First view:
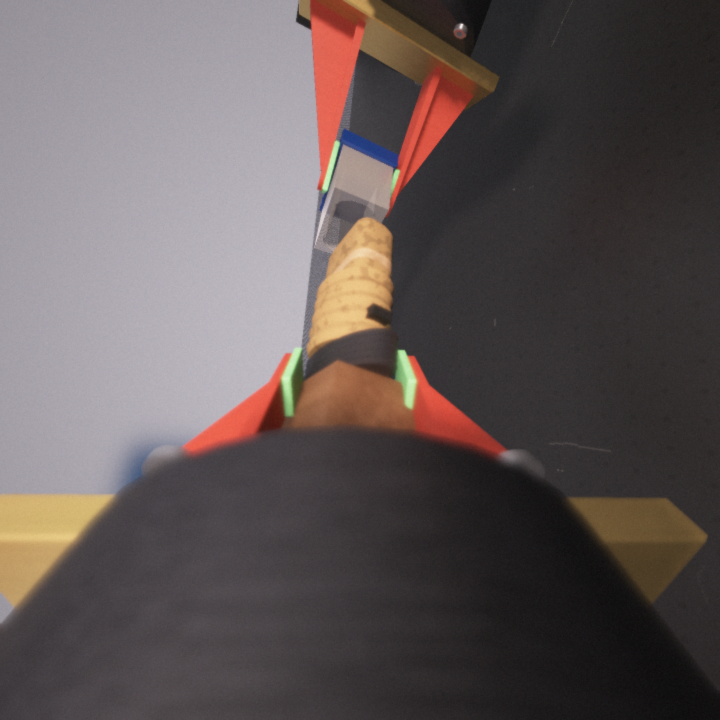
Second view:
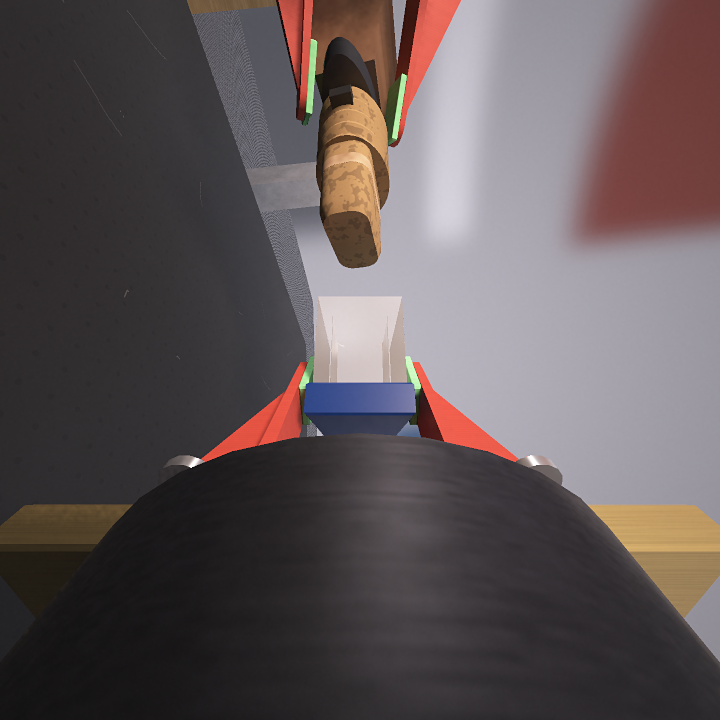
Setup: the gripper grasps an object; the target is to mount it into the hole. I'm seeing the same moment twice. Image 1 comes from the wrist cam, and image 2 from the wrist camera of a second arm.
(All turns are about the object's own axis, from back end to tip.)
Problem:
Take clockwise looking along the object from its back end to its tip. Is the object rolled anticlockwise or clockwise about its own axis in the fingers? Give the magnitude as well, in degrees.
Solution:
Clockwise, 31.0 deg

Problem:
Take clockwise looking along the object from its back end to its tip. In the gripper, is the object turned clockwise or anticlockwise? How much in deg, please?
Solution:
Clockwise, 31.0 deg

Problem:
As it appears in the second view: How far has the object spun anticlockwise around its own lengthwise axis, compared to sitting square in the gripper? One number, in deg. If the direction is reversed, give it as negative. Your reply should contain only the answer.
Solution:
31.0

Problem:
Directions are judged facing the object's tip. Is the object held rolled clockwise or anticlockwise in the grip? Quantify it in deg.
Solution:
Anticlockwise, 31.0 deg

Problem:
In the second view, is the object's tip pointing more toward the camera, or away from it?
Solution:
Toward
